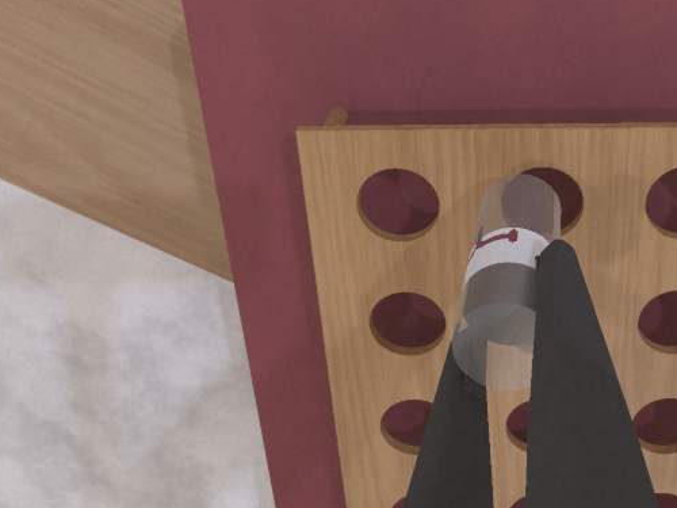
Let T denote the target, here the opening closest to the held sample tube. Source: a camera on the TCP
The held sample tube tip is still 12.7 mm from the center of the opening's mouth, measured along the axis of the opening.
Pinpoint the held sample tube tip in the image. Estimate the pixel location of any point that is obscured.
(520, 208)
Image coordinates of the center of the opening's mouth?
(542, 204)
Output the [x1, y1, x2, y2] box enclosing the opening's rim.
[501, 167, 583, 240]
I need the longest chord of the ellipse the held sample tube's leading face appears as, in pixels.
72
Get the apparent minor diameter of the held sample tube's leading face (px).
64
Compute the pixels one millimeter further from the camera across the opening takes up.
3.4
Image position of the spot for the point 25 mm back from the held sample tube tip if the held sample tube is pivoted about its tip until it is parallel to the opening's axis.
(521, 263)
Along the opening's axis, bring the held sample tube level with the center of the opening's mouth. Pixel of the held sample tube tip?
(520, 185)
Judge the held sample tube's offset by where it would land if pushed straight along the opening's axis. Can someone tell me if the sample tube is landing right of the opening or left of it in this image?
It's landing left of it.
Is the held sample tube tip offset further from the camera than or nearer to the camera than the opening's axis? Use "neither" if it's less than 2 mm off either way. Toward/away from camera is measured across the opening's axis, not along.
Nearer
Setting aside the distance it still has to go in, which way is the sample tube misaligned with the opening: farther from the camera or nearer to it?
Nearer
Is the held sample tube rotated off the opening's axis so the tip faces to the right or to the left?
Right
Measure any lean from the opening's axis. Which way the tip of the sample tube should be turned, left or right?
It should be turned to the left.
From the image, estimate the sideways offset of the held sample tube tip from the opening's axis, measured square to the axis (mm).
8.0
